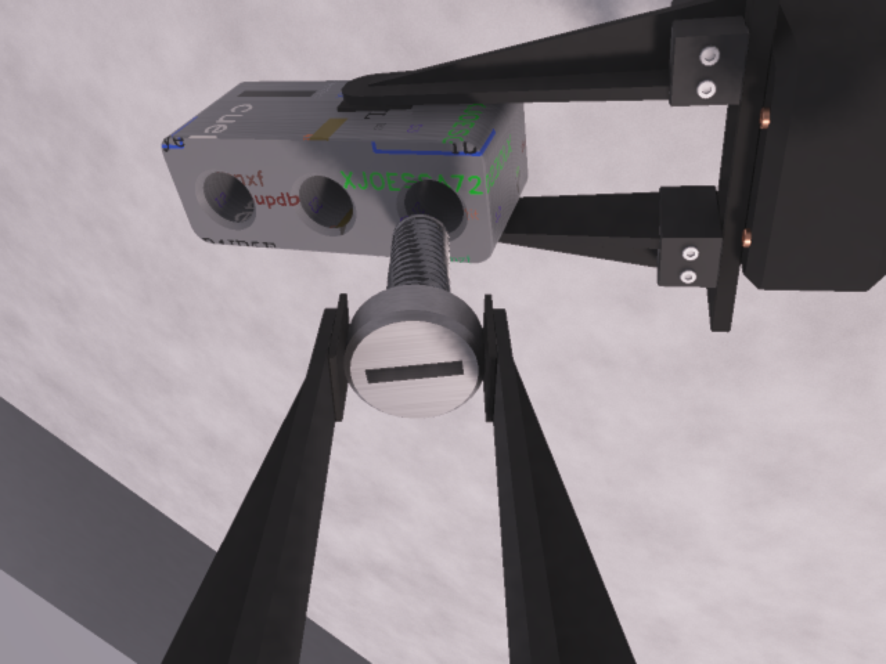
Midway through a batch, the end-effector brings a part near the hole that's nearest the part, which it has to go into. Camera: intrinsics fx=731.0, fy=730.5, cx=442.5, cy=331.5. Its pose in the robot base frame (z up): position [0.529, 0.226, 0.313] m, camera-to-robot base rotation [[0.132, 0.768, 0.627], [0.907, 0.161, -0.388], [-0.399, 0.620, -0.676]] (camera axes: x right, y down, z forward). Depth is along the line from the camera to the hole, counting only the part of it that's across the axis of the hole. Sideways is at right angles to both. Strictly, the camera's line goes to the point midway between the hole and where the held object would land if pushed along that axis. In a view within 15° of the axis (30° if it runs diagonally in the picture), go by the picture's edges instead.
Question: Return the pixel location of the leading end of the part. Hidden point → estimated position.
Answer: (420, 238)
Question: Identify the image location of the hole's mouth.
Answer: (431, 211)
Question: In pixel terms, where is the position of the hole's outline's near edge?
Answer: (445, 189)
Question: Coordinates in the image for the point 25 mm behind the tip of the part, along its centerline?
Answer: (418, 289)
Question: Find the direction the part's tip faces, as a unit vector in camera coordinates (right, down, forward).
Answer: [0.00, -0.61, 0.79]
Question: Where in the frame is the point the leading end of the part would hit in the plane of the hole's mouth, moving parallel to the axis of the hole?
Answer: (428, 226)
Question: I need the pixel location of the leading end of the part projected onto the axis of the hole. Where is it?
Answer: (423, 223)
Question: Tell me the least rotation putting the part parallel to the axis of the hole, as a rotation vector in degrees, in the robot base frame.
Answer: [19, 1, 0]
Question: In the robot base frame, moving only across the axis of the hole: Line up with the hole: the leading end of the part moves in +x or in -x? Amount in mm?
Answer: 4.8 mm -x
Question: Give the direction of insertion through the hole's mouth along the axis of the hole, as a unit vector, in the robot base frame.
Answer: [0.01, -0.10, -1.00]
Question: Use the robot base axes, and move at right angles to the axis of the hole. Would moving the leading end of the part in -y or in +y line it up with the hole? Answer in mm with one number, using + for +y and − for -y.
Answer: 1.6
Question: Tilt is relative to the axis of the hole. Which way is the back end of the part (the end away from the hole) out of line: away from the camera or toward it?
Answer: Toward it
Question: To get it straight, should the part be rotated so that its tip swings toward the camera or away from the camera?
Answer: Toward the camera
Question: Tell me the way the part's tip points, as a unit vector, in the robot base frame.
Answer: [0.03, -0.41, -0.91]
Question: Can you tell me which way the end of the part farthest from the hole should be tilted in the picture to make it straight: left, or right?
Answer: Left
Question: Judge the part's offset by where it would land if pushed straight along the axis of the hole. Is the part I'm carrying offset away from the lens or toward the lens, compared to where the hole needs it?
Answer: It's offset away from the lens.
